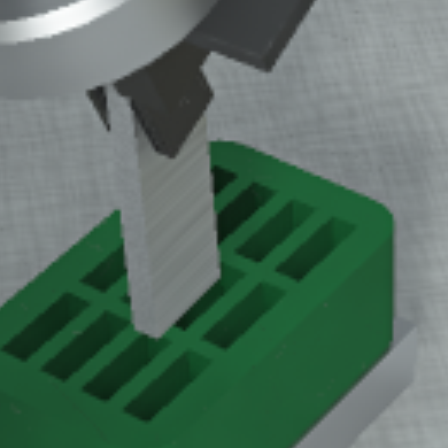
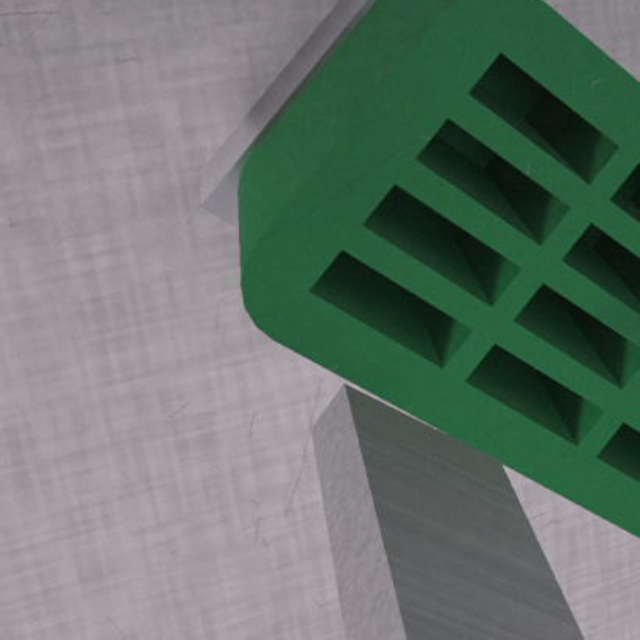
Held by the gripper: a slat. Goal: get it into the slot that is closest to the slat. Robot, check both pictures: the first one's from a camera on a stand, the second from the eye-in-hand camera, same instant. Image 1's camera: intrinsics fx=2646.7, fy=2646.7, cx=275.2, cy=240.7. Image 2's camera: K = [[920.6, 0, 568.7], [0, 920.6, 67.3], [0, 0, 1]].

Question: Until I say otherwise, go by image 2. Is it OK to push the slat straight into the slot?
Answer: Not yet. Shift the slat 3.5 mm right and 2.6 mm closer to the camera. Then guide it straight in.
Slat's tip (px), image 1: [177, 303]
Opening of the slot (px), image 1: [168, 385]
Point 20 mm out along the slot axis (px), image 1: [164, 322]
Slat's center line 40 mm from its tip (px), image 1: [163, 167]
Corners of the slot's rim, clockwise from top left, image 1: [121, 410], [188, 348], [214, 361], [147, 423]
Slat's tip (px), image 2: [409, 445]
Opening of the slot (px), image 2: [394, 311]
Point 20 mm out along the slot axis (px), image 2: [418, 383]
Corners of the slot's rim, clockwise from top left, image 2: [341, 249], [473, 330], [442, 368], [308, 291]
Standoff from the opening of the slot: 28.1 mm
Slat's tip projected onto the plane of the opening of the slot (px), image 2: [376, 333]
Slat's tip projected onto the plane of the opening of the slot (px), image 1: [182, 392]

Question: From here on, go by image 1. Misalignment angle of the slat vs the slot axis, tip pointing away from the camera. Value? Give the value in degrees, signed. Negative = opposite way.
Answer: -0.6

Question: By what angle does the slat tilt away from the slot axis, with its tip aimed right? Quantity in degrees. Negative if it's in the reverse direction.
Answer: 2.2

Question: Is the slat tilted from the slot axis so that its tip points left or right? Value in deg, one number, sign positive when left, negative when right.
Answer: -2.2
